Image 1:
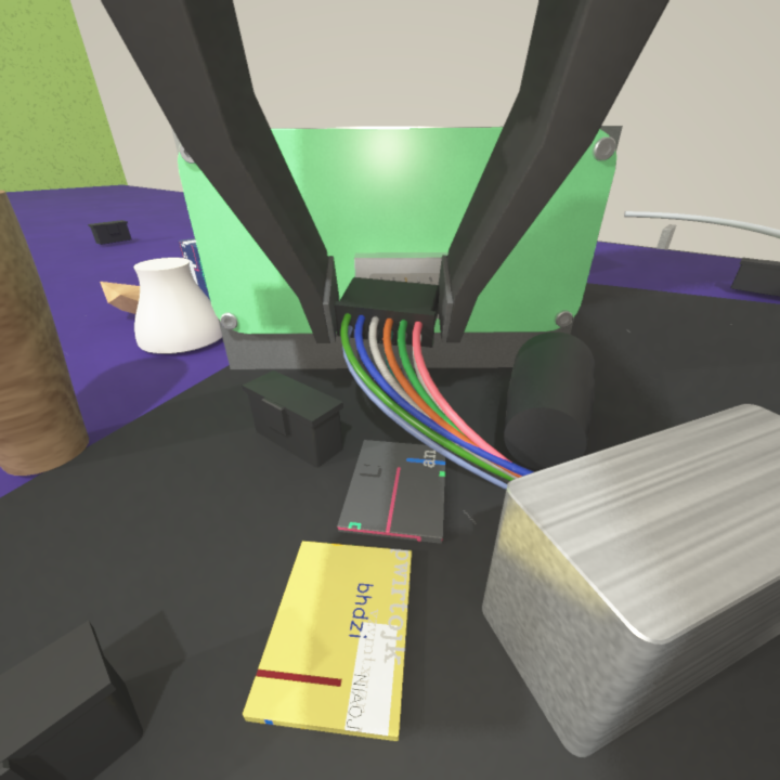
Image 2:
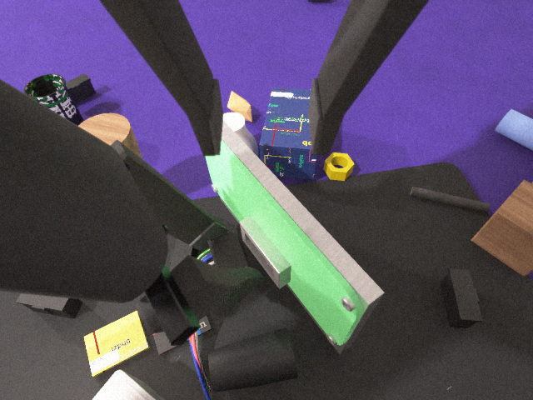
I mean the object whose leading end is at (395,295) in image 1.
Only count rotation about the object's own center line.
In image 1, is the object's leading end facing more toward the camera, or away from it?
away

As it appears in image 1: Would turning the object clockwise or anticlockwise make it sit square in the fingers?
clockwise

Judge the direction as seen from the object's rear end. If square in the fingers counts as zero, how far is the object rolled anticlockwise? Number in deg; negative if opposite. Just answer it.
2
